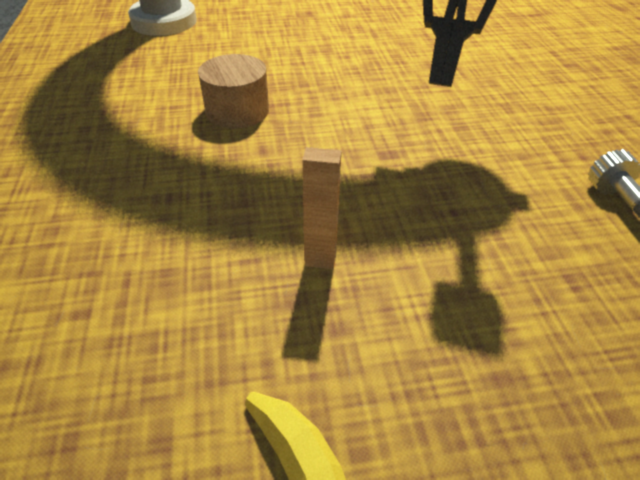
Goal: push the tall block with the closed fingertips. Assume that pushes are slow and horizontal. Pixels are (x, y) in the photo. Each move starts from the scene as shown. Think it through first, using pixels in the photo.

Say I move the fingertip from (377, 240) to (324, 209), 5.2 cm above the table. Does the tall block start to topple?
Center of mass: (321, 213)
The push is 5.2 cm up, and the edge of the base is 1.3 cm past the center of mass.
Tipping takes table friction over about 0.2, and most tables have more.
Answer: Yes

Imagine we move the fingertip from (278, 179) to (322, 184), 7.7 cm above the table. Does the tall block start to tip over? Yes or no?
Center of mass: (321, 213)
The push is 7.7 cm up, and the edge of the base is 1.2 cm past the center of mass.
Tipping takes table friction over about 0.2, and most tables have more.
Answer: Yes

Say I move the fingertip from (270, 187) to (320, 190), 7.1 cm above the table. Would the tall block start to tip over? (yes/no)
Center of mass: (321, 213)
The push is 7.1 cm up, and the edge of the base is 1.2 cm past the center of mass.
Tipping takes table friction over about 0.2, and most tables have more.
Answer: yes
